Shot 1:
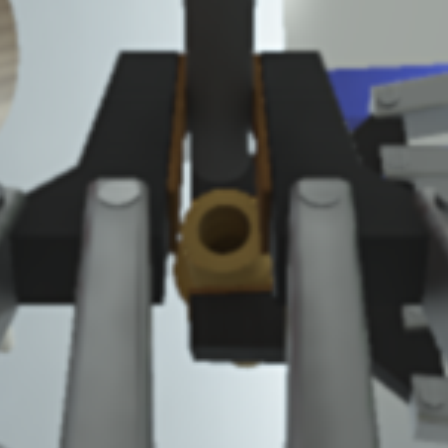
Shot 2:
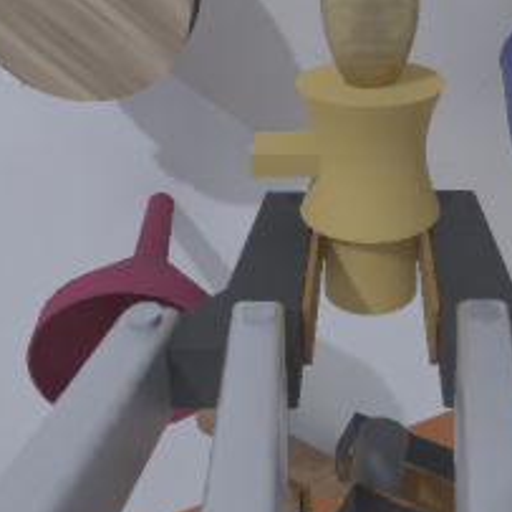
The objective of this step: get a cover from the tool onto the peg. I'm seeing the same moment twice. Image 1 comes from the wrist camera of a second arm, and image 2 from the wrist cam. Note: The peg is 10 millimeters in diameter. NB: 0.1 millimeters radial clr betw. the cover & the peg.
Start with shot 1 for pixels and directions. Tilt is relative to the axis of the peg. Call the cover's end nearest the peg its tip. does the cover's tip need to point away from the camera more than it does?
yes
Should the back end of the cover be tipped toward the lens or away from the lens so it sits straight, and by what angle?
Toward the lens, 9°
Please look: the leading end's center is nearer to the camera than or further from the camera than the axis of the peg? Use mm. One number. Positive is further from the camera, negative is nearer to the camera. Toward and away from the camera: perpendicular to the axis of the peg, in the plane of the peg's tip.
+7.4
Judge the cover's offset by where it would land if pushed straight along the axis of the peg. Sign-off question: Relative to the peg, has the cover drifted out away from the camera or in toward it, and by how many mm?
Out away from the camera, 7.4 mm
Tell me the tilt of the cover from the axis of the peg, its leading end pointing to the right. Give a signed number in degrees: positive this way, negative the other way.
-5
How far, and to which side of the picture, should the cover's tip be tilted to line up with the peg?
5° to the right
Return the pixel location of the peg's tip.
(219, 156)
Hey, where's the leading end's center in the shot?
(224, 229)
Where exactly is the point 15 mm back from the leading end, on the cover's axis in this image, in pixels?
(230, 261)
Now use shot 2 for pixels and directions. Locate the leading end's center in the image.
(370, 289)
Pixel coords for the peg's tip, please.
(384, 433)
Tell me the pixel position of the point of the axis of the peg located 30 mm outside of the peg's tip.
(409, 296)
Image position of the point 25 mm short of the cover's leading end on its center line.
(370, 163)
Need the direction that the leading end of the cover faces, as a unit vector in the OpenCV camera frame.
[0.00, 0.93, 0.38]
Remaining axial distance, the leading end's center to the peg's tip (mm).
30.9 mm
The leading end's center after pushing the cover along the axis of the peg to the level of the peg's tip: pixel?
(346, 431)
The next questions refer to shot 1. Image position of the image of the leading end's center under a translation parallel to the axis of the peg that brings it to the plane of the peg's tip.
(224, 121)
